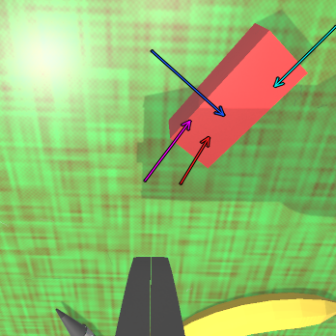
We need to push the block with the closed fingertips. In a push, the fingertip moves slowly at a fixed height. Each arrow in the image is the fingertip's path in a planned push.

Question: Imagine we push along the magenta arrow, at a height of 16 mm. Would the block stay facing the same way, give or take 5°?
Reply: No
